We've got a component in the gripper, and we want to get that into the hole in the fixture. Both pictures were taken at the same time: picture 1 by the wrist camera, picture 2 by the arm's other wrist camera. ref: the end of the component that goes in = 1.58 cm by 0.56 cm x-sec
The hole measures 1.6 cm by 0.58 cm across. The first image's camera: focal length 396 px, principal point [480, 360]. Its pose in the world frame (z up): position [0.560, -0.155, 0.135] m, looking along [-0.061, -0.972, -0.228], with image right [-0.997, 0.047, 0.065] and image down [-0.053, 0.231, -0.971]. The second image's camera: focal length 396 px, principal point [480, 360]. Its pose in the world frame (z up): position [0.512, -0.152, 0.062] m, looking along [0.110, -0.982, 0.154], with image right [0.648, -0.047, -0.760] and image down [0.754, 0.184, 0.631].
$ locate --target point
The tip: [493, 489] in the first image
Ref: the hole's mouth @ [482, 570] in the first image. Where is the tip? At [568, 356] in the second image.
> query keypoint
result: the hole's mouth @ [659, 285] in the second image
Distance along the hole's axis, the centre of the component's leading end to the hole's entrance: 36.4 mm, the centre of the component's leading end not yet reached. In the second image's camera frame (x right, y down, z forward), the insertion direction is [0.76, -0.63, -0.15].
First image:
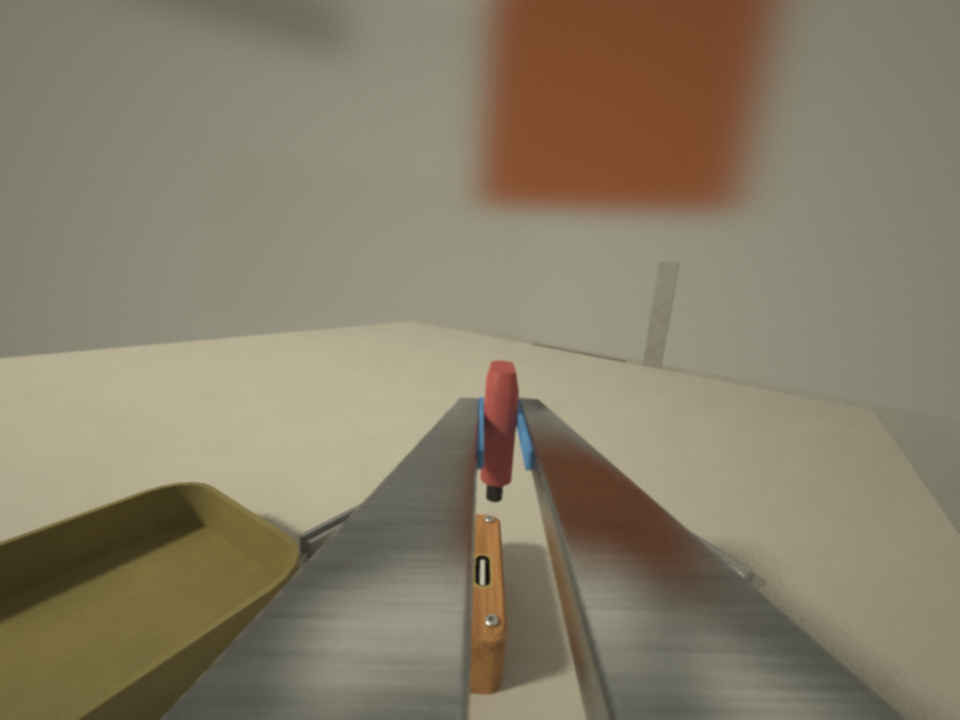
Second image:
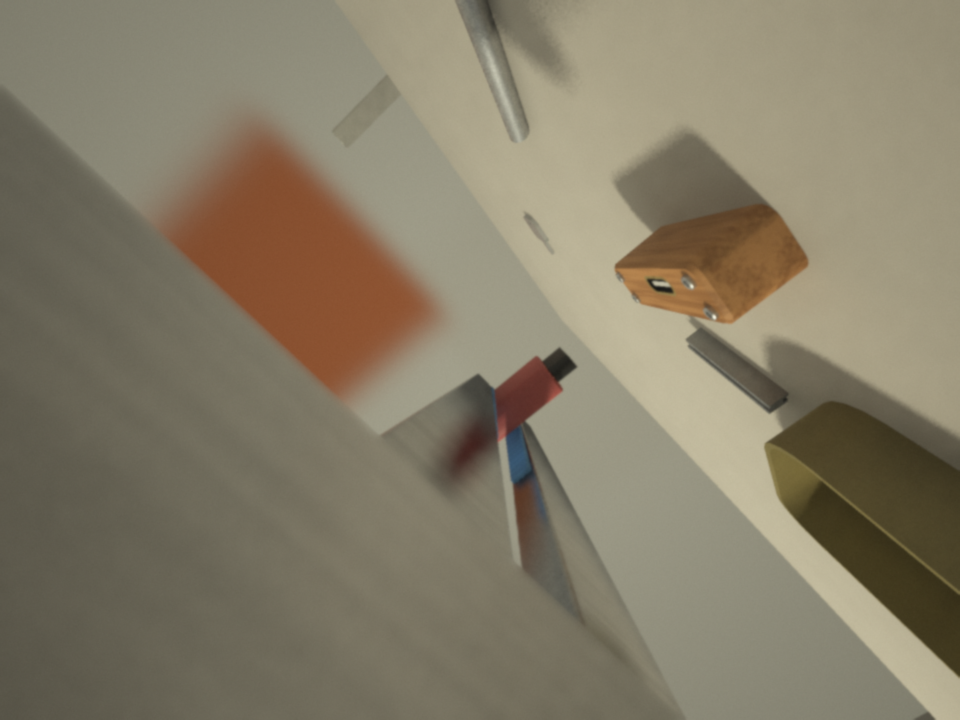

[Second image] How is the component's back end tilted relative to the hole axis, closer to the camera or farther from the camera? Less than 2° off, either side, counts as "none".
none
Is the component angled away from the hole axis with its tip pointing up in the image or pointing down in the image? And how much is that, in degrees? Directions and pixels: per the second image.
0°
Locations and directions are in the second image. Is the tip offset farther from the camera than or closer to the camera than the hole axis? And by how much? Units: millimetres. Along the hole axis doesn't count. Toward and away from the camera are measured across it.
4 mm closer
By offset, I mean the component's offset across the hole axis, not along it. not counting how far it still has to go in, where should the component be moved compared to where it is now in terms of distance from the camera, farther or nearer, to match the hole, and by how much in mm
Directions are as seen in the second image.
farther, 4 mm
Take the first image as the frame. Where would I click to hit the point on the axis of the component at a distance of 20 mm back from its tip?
[497, 437]
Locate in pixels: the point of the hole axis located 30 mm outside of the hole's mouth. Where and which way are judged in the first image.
[488, 500]
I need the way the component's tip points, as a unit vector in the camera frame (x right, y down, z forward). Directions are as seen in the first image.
[-0.06, 0.97, 0.23]
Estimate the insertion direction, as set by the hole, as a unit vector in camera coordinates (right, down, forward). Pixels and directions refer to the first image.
[-0.07, 0.97, 0.23]
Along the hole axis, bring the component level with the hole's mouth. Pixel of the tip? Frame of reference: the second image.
[661, 282]
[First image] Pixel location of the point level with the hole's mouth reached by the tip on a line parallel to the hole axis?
[486, 576]
